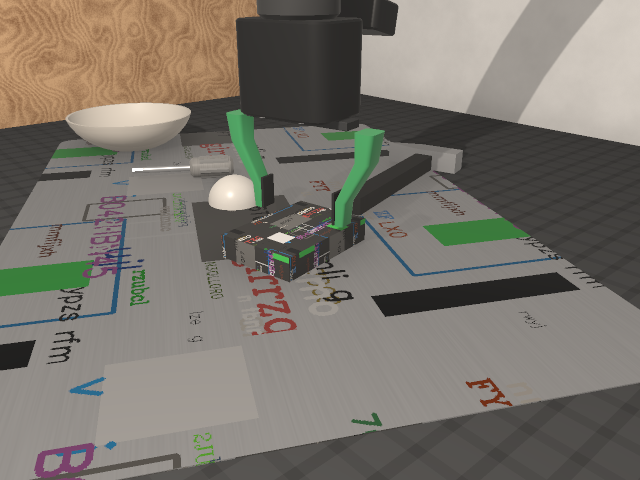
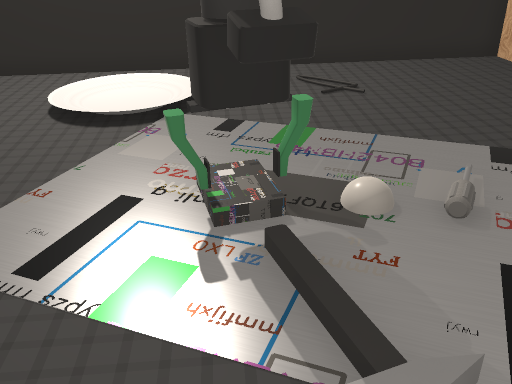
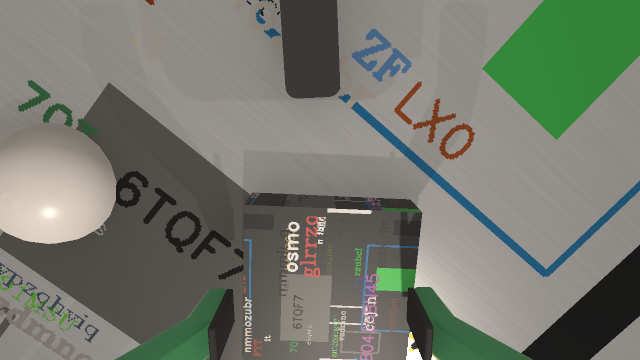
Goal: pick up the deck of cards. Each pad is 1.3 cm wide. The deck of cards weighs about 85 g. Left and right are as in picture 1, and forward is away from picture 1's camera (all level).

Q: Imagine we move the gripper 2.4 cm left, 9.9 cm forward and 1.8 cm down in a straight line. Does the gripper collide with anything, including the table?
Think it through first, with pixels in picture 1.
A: Path of the gripper's tip: (301, 213) to (279, 193)
Height above the table: 2.4 cm to 0.6 cm
After 3.4 cm, a finger hits the deck of cards at (321, 216).
Answer: Yes.
